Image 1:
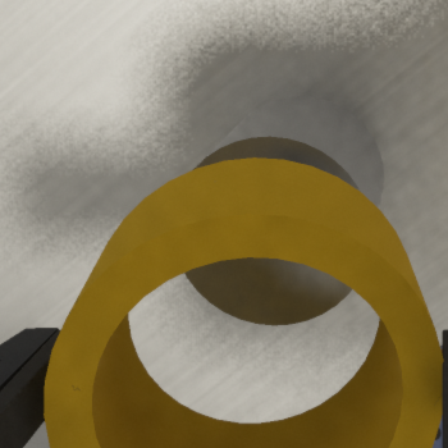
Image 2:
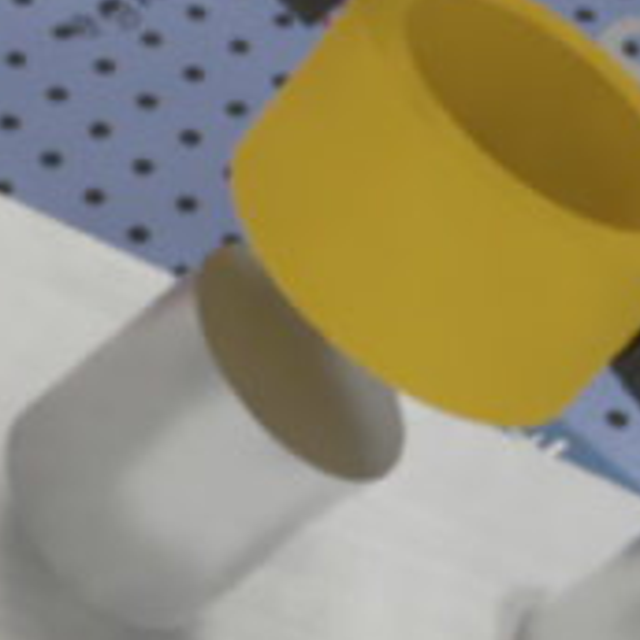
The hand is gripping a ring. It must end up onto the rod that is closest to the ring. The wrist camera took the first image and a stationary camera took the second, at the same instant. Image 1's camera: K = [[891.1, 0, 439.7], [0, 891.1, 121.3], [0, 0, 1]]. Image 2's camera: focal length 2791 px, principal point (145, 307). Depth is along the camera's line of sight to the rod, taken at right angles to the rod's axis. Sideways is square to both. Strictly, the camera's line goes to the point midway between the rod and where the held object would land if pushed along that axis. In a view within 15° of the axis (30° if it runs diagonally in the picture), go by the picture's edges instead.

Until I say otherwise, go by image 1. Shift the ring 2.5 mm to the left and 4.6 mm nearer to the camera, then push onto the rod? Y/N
No. Swing the ring's rear end 9° to the left and 5° further from the camera, pivoting on its leading end. Then make that move, and guide it straight on.
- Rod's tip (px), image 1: (271, 233)
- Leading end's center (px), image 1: (257, 311)
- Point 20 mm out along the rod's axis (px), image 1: (232, 306)
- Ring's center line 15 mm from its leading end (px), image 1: (253, 380)
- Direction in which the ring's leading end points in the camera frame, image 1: [-0.17, -0.22, 0.96]
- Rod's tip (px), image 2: (302, 360)
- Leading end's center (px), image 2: (404, 270)
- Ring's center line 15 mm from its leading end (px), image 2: (515, 140)
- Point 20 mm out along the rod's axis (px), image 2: (478, 222)
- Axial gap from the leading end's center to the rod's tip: 9.7 mm
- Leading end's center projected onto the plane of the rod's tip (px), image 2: (321, 335)
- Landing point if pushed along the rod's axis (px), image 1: (274, 275)
